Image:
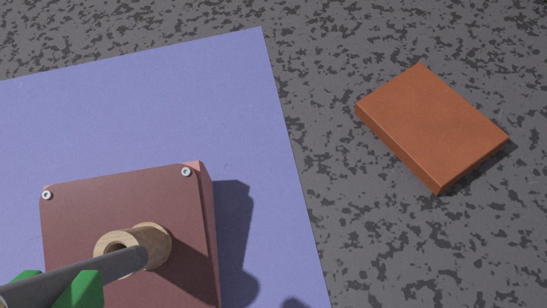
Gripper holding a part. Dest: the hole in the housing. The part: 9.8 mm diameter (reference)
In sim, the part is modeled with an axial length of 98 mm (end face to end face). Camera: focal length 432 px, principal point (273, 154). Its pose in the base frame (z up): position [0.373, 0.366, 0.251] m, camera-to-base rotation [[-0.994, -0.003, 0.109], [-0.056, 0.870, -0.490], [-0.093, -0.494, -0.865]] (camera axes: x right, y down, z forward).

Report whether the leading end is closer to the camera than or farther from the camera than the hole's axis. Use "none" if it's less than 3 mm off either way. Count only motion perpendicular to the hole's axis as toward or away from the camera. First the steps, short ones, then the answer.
Leading end at (137, 256), hole at (116, 254)
Gap along the axis ≈ 16.8 mm
Pushed straight in, it lands at (150, 252)
Its miss has a component of 33.2 px closer to the camera
Scale that way ≈ 2.25 px/mm
Offset = 33.2 / 2.25 = 14.8 mm
Answer: Closer
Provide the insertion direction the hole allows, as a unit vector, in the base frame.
[0.08, -0.39, -0.92]
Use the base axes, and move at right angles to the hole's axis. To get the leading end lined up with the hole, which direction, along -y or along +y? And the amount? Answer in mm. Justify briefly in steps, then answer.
Move down in the image ≈ -3.5 mm, along [-0.32, 0.86, -0.39]
Move farther from the camera ≈ 14.8 mm, along [0.94, 0.33, -0.06]
y: -3.5 × 0.86 + 14.8 × 0.33 = 1.9 mm
Answer: 1.9 mm +y
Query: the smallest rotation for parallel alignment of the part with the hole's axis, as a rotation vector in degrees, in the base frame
[1, -2, 1]
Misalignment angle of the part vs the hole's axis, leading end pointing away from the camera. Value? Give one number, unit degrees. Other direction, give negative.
-2
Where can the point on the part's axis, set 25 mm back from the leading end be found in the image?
(110, 267)
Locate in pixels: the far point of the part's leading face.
(128, 259)
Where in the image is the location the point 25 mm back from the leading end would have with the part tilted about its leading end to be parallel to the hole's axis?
(113, 265)
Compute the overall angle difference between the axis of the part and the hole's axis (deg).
2
